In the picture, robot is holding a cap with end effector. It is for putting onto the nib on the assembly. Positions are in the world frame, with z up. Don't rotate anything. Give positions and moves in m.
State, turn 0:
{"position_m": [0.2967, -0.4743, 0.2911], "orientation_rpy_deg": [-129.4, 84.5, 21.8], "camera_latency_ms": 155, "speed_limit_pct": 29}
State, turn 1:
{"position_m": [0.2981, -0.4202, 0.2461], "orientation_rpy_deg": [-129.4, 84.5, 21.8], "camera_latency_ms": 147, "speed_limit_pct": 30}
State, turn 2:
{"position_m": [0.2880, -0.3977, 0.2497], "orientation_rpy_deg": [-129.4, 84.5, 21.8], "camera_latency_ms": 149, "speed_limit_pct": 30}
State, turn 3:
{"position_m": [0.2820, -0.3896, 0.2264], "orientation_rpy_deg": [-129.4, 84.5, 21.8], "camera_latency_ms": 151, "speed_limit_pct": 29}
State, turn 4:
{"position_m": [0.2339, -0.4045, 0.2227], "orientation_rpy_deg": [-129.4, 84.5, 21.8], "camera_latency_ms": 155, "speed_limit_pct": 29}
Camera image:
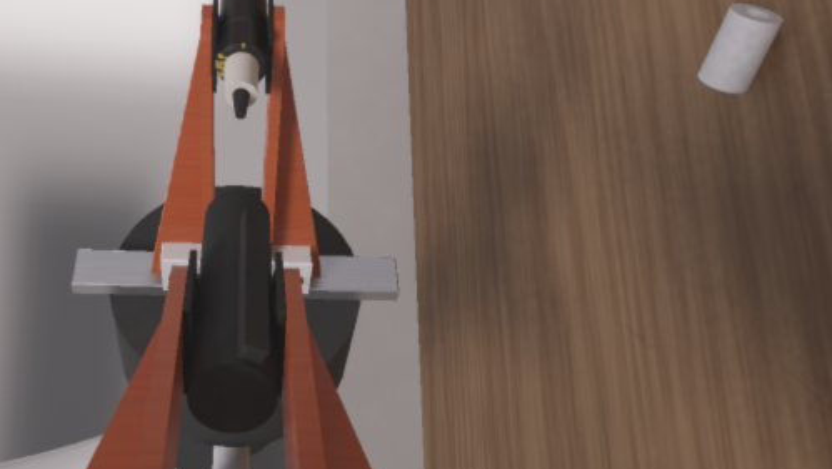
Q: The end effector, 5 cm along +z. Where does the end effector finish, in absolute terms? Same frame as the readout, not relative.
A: [0.2339, -0.4045, 0.2727]
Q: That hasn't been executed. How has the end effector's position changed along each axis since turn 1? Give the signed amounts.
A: [-0.0642, 0.0157, -0.0234]
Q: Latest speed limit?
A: 29%
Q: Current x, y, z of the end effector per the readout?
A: [0.2339, -0.4045, 0.2227]
